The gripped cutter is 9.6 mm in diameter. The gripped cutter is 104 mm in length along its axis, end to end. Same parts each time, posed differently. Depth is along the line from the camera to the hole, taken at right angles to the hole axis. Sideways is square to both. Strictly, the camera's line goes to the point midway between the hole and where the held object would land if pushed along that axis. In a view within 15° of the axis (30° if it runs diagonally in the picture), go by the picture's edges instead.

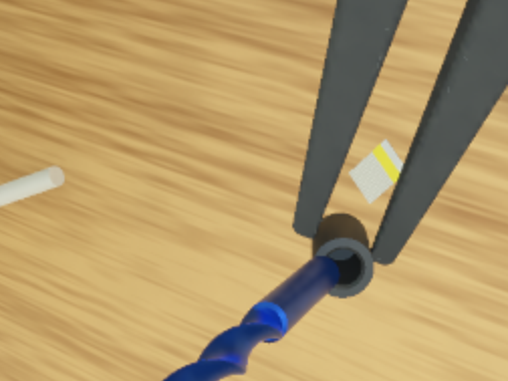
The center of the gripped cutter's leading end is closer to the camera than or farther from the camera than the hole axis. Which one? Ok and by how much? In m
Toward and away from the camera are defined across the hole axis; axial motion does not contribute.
0.0003 m farther
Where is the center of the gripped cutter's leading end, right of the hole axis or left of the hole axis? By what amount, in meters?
0.0055 m left
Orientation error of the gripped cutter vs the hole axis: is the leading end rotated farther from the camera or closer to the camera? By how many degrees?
3° farther
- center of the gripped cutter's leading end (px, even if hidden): (322, 272)
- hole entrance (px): (343, 268)
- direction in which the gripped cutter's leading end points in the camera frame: [0.31, -0.29, 0.91]

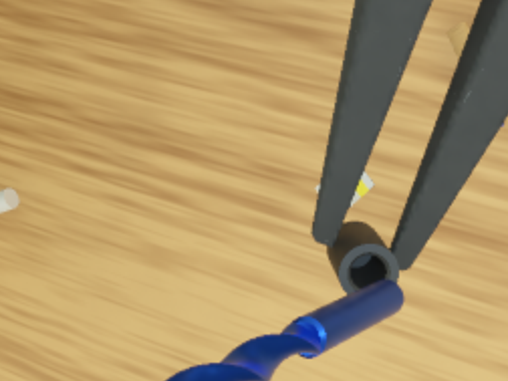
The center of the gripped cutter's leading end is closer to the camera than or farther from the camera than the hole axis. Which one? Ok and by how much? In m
0.0038 m farther
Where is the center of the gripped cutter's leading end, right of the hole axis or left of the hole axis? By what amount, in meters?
0.0011 m right
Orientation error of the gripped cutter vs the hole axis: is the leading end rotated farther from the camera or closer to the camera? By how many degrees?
21° farther
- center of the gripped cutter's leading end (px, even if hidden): (387, 296)
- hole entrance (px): (369, 273)
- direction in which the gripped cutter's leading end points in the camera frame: [0.48, -0.22, 0.85]

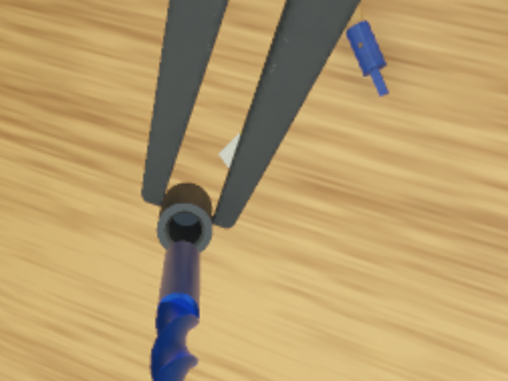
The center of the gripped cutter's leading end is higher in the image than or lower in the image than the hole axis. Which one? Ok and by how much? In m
0.0000 m
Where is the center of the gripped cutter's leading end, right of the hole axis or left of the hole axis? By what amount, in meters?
0.0000 m
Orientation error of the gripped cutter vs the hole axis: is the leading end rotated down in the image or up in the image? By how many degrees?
0°
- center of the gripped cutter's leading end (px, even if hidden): (182, 257)
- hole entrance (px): (184, 230)
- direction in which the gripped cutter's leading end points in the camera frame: [-0.07, -0.34, 0.94]

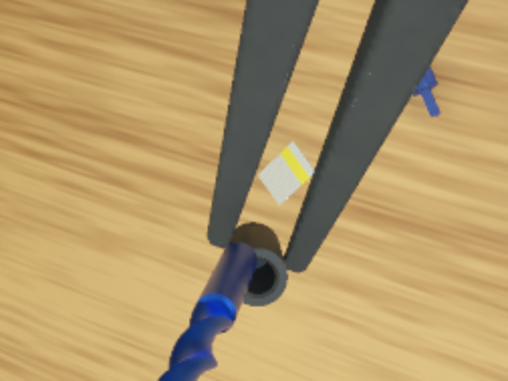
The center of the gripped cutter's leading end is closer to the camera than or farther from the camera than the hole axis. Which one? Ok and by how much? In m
0.0068 m closer
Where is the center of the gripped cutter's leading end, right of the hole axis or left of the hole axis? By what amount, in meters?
0.0040 m left
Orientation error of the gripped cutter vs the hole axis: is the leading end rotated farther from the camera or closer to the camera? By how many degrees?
1° farther
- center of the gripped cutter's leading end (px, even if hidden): (239, 259)
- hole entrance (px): (257, 278)
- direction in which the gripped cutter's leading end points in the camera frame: [0.08, -0.33, 0.94]

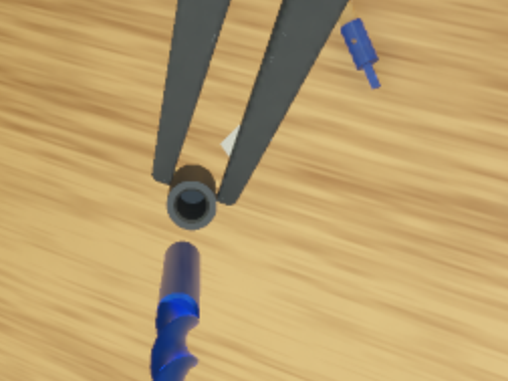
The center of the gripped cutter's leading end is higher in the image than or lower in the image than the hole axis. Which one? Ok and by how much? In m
0.0005 m higher
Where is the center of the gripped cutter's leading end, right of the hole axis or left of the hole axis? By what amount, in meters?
0.0016 m left
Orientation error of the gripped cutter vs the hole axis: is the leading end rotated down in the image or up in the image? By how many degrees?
0°
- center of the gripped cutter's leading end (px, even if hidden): (182, 257)
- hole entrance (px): (191, 206)
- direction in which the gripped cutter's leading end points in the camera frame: [-0.07, -0.34, 0.94]
